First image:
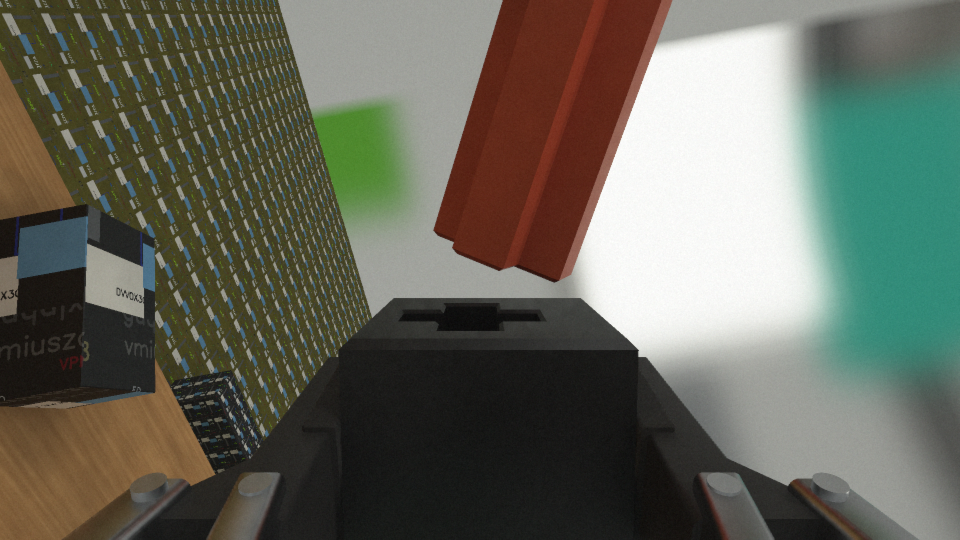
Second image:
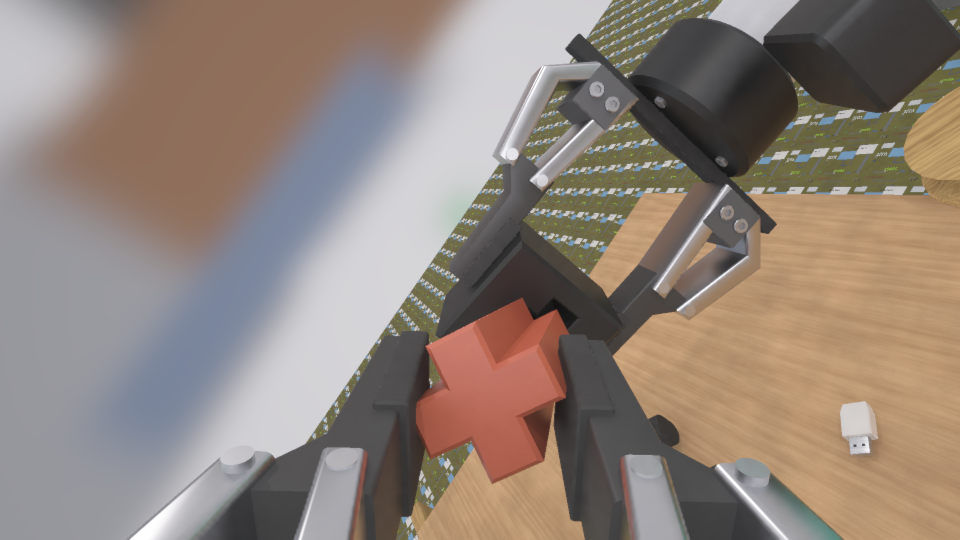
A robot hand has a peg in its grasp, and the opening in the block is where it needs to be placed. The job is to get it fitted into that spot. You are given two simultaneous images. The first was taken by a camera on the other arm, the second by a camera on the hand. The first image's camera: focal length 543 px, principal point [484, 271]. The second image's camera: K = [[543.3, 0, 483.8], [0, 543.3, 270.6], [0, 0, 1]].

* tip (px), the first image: [501, 256]
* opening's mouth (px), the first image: [469, 315]
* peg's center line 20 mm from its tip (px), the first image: [531, 167]
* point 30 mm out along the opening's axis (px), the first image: [469, 175]
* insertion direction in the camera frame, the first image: [0.00, 0.99, 0.10]
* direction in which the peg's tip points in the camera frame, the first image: [-0.31, 0.93, 0.22]
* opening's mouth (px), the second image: [538, 337]
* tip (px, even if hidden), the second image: [526, 341]
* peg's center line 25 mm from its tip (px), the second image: [519, 351]
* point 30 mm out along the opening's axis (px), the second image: [545, 375]
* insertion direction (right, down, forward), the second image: [0.02, -0.30, 0.95]
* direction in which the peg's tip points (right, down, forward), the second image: [0.17, 0.00, 0.99]
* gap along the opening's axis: 12.8 mm
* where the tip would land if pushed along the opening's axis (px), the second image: [525, 326]
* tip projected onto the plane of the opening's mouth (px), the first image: [501, 314]
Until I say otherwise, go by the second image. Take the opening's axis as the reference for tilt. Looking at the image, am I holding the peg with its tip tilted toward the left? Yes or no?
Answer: No
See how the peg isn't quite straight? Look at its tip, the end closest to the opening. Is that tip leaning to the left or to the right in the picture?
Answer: Right
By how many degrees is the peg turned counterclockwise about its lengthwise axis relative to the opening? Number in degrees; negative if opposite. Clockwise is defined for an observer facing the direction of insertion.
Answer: -21
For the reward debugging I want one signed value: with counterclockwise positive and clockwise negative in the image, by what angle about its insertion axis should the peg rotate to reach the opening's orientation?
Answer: 21°
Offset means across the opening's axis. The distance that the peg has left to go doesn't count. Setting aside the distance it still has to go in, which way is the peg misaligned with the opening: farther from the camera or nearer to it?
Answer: Nearer
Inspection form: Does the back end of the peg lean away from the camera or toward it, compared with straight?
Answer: The back end leans 19° toward the camera.
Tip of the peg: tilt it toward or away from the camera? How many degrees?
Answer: Toward, 19°
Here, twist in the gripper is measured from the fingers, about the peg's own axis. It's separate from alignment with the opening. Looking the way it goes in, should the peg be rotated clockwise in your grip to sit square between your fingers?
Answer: Yes
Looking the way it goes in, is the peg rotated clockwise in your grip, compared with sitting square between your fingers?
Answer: No
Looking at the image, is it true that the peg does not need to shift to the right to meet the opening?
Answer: No
